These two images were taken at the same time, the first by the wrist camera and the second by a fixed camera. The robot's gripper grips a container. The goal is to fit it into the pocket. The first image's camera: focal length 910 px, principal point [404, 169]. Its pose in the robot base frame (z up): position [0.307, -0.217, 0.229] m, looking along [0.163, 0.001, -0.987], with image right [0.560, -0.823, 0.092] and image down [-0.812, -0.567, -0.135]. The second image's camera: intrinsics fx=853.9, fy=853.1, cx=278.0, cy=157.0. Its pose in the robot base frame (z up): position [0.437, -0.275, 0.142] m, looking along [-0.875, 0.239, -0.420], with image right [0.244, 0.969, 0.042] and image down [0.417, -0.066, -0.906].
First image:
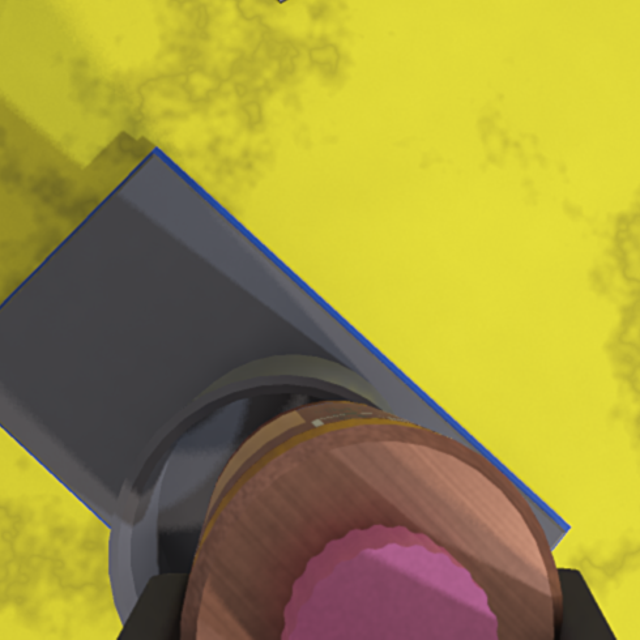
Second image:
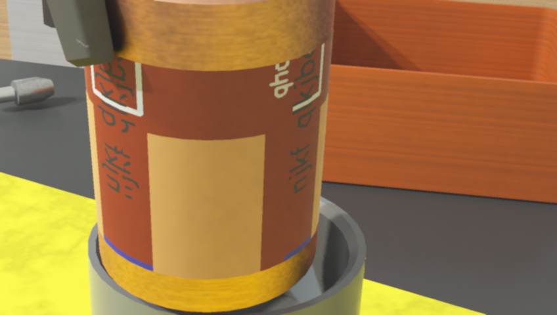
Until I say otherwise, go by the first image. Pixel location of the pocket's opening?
[278, 544]
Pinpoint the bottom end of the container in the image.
[331, 527]
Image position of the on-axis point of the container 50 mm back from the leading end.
[361, 589]
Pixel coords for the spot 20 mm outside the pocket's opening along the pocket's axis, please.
[273, 575]
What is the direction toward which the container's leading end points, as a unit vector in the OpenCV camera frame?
[-0.17, 0.20, 0.97]
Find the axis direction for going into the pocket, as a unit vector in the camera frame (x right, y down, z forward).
[-0.09, 0.14, 0.99]
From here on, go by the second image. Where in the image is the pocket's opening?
[228, 238]
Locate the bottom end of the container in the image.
[209, 247]
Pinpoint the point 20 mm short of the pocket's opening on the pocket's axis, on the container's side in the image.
[229, 162]
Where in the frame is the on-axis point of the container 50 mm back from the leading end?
[208, 44]
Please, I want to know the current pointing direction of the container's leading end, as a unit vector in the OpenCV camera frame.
[-0.04, 0.86, 0.51]
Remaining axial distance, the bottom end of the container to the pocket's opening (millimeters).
3 mm
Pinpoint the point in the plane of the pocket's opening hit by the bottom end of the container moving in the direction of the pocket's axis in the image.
[209, 260]
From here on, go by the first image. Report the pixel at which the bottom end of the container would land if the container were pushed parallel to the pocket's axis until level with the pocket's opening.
[330, 522]
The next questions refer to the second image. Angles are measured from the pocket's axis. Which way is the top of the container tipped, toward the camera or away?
toward
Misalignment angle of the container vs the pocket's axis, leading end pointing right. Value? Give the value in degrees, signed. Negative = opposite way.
0.4
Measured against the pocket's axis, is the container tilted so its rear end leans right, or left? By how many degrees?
Left, 0.4°
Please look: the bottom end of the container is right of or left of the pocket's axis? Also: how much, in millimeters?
Left, 4 mm
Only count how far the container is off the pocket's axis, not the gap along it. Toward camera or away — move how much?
10 mm away from the camera.
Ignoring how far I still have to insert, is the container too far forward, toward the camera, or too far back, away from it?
It's too far forward.
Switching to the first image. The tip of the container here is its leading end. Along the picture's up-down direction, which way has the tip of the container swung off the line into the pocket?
Downward
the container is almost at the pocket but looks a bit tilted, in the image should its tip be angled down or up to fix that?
its tip should be angled up.
